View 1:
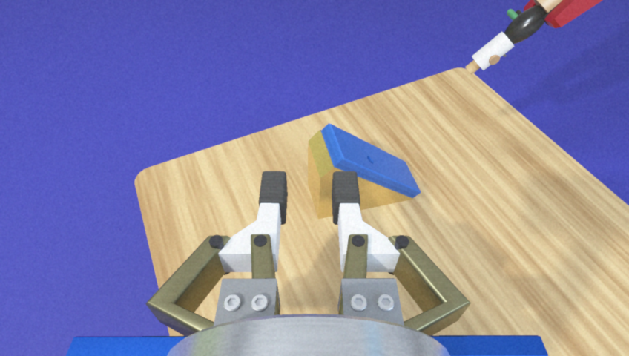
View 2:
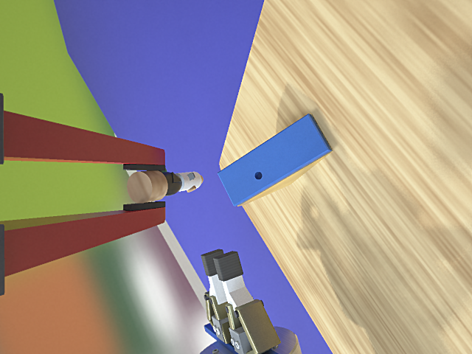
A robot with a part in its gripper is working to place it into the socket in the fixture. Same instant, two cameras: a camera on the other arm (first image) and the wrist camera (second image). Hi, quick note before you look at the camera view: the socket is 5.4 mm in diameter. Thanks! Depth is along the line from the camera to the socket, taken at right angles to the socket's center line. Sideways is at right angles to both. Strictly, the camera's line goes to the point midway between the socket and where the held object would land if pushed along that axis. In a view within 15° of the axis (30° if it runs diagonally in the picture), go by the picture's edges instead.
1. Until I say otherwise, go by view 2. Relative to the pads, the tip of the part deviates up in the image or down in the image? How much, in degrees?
up, 4°

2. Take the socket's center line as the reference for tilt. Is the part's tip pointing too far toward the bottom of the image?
No

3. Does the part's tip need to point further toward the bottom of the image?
Yes

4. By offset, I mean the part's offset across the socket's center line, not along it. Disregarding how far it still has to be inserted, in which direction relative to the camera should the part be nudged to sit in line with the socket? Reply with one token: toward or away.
toward

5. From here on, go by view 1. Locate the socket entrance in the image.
(370, 159)

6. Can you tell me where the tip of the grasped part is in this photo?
(468, 70)

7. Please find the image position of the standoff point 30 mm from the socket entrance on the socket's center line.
(411, 126)

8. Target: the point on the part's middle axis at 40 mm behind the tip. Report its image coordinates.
(552, 3)

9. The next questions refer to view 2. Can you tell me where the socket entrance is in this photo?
(258, 175)

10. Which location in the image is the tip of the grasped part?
(199, 179)

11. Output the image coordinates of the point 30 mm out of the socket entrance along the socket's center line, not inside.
(238, 177)

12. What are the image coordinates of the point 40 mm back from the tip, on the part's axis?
(150, 186)

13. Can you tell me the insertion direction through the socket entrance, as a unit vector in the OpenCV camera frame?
[0.46, -0.04, 0.89]

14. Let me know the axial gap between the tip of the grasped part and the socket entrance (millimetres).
67.9 mm

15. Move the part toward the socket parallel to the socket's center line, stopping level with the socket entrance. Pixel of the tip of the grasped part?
(253, 175)

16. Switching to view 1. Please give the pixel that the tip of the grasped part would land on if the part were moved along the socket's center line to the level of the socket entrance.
(365, 156)
